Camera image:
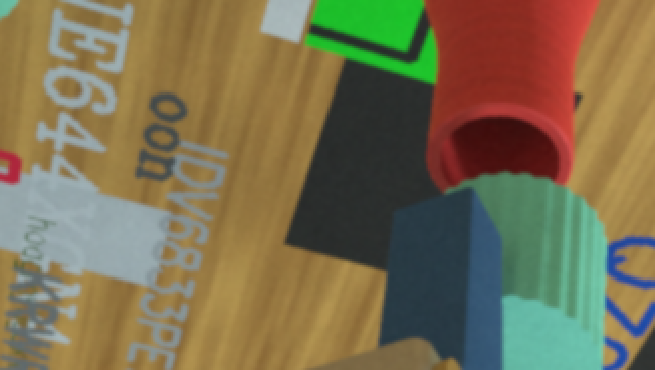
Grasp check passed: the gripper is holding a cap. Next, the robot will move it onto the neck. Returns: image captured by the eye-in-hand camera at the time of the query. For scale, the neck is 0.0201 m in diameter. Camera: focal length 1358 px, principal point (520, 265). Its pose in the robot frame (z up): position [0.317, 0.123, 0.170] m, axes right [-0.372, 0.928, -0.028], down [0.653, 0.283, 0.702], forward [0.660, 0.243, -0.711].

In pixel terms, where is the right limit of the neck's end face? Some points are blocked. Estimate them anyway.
(570, 166)
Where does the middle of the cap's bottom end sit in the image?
(514, 242)
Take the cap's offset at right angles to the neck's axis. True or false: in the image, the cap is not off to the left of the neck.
True
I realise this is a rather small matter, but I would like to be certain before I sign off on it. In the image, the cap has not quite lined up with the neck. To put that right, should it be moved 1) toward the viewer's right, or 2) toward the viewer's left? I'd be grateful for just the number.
2
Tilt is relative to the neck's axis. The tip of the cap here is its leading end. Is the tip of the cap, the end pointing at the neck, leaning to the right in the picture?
Yes
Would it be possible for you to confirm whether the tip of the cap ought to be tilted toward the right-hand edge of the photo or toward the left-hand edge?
It ought to be tilted toward the left-hand edge.
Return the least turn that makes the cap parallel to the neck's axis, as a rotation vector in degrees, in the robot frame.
[-2, -1, 0]
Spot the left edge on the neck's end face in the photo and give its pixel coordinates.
(429, 158)
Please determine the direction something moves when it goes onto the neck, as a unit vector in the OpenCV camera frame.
[0.03, -0.70, 0.71]
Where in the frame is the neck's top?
(499, 162)
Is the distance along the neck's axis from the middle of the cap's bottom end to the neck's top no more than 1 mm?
No
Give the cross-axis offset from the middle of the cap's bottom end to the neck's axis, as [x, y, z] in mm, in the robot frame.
[-2.9, -3.6, 0.0]
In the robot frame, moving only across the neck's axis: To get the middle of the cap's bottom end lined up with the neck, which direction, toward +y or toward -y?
-y
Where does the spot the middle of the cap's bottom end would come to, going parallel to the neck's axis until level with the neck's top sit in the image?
(516, 185)
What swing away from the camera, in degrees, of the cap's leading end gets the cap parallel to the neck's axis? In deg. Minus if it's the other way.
1
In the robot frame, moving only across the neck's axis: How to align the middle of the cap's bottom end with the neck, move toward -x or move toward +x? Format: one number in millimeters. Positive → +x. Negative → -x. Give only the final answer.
-2.9
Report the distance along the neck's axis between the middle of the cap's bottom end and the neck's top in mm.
11.4 mm
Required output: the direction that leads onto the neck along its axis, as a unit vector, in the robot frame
[0.00, 0.00, -1.00]
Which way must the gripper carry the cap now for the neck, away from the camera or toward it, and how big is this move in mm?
Toward the camera, 4.0 mm.
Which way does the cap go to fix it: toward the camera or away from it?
Toward the camera, 4.0 mm.
